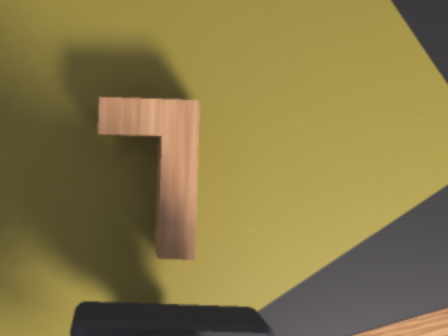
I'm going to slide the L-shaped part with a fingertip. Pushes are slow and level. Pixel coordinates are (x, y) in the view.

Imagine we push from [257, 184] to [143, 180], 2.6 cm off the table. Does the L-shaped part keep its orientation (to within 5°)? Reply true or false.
false
